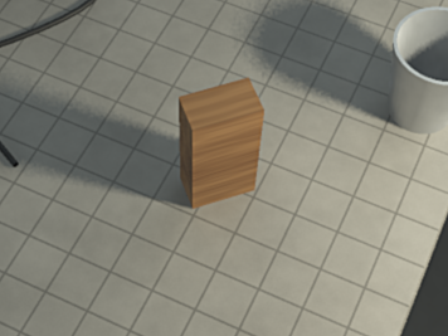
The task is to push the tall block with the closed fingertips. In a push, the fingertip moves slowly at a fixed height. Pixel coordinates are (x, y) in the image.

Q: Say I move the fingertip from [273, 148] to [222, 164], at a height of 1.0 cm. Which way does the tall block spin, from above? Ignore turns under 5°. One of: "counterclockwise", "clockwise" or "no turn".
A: counterclockwise
